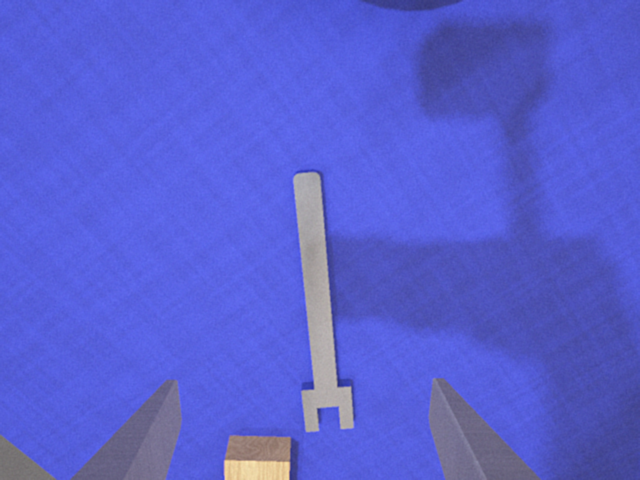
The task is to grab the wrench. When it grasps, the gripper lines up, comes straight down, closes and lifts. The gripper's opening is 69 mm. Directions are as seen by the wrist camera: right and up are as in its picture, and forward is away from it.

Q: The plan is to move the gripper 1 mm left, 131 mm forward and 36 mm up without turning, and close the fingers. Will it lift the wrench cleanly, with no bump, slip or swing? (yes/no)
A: yes

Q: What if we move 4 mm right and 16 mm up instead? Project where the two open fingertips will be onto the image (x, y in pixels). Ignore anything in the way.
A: (194, 341) and (444, 340)
